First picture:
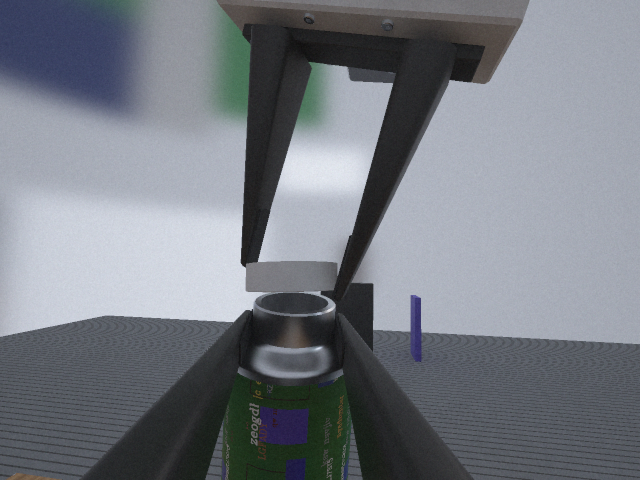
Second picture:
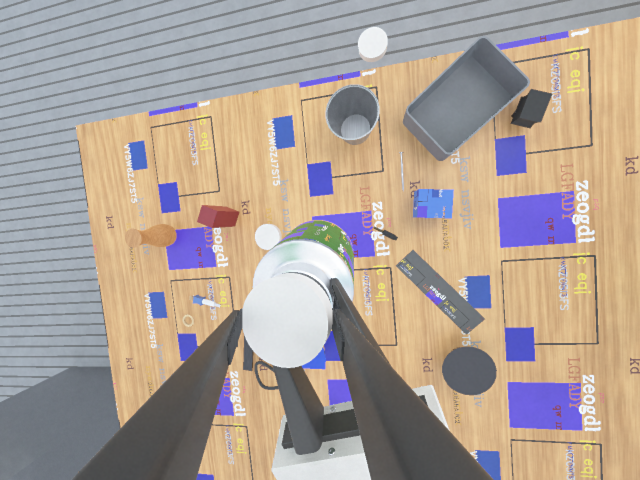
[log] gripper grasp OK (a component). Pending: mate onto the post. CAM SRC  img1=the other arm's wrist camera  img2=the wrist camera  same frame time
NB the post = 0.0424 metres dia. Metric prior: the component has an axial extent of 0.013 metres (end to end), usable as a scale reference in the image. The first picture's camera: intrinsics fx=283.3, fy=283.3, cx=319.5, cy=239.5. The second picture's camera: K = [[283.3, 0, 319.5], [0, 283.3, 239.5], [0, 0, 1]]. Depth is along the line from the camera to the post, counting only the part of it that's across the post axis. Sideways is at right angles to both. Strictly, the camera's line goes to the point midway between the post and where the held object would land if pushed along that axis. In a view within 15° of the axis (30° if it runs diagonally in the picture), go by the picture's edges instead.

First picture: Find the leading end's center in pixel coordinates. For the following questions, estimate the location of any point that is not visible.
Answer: (292, 290)

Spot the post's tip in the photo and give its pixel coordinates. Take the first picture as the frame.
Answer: (295, 301)

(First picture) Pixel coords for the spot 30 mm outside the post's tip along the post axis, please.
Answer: (298, 243)

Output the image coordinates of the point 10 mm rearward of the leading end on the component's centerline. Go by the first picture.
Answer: (292, 270)

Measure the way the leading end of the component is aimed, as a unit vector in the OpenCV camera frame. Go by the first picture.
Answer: [0.02, 0.99, -0.14]

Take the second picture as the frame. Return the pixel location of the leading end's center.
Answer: (291, 314)

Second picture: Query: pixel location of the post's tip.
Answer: (295, 305)

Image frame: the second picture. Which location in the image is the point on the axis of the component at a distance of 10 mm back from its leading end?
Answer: (285, 320)

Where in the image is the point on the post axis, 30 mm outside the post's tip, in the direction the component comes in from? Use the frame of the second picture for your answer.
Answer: (282, 334)

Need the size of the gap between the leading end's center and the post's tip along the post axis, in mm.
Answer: 6.2 mm

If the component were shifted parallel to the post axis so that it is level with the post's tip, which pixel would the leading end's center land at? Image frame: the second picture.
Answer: (294, 309)

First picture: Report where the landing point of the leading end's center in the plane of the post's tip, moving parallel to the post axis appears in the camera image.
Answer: (291, 302)

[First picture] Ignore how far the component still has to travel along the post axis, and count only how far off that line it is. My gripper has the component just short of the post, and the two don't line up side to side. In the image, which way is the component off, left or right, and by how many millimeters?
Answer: Left, 1.7 mm

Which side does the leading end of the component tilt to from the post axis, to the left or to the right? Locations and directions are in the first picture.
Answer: Right

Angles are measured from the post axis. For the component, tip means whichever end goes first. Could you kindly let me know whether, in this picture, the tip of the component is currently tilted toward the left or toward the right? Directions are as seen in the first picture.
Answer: The tip is tilted toward the right.

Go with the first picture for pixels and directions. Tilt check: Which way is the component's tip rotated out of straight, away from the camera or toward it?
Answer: The tip is rotated 12° toward the camera.

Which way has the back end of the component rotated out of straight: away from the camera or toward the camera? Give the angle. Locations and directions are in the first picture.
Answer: Away from the camera, 12°

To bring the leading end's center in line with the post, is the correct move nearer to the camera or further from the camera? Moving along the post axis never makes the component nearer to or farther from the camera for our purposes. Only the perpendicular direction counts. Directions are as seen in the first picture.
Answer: Further
